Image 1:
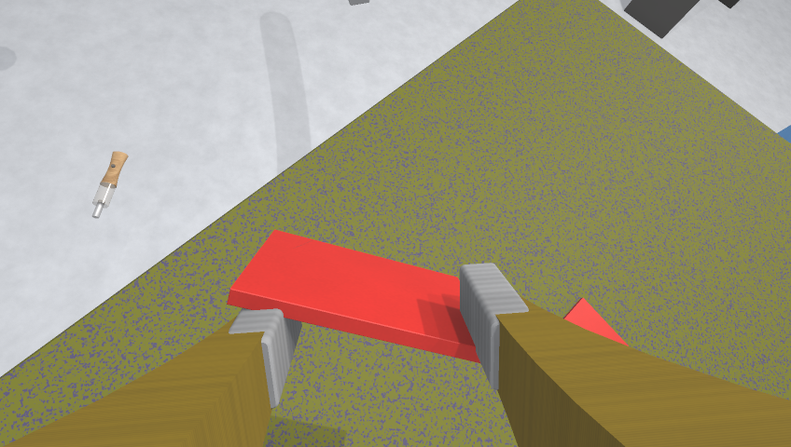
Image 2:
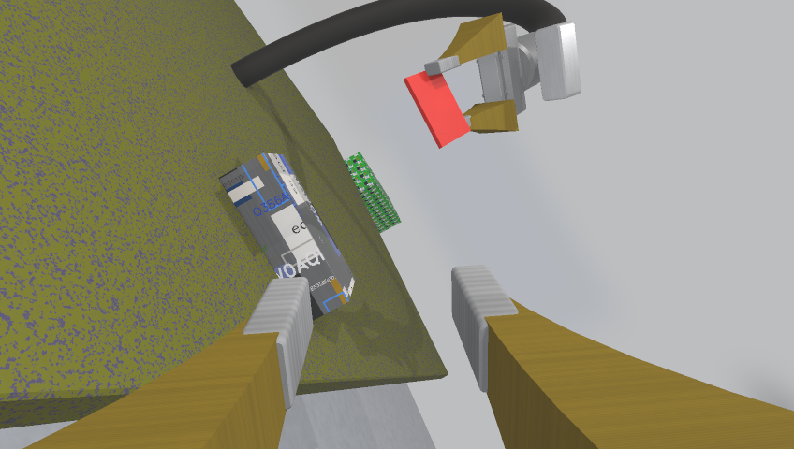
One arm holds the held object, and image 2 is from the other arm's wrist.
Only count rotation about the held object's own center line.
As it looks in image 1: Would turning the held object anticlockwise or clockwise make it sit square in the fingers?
anticlockwise
